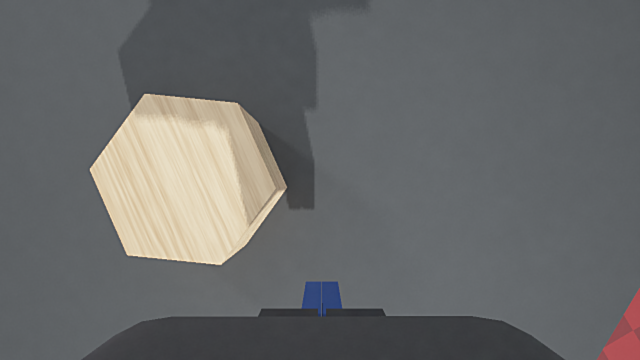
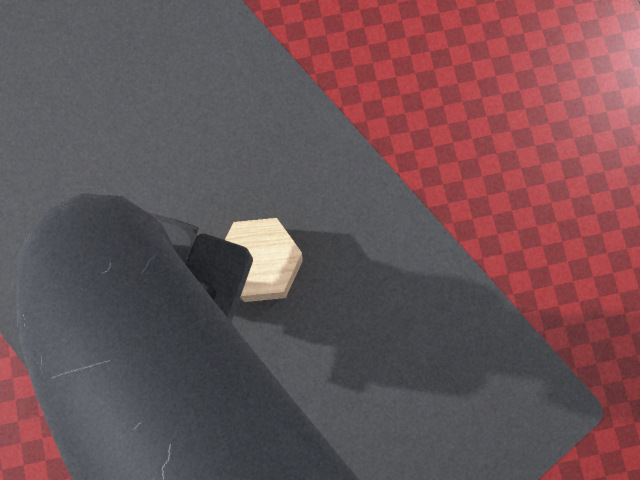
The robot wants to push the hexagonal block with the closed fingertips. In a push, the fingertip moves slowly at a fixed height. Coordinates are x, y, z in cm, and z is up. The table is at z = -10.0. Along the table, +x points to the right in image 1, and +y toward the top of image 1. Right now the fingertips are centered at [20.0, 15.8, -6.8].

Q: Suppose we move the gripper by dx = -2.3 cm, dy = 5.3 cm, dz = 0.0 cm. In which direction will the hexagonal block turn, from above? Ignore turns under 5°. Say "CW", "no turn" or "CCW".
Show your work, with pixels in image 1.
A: The push goes from [321, 308] to [263, 171].
In image 1, it goes mostly up.
The center of mass is at [202, 179]. Projected to the push's height, it's at [191, 179].
The push's line passes right of the center of mass.
Pushing up, right of the center of mass, turns it counterclockwise.
Answer: CCW

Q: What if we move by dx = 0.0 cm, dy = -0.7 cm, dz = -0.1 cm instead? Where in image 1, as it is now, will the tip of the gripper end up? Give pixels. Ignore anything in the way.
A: [321, 326]

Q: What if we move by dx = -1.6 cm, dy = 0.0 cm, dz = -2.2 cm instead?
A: [287, 290]

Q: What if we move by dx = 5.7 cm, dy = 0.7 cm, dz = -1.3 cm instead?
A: [456, 280]

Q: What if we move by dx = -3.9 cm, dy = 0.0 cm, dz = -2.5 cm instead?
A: [237, 288]

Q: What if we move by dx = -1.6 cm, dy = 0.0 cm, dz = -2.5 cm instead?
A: [286, 288]

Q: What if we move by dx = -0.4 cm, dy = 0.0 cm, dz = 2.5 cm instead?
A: [309, 338]
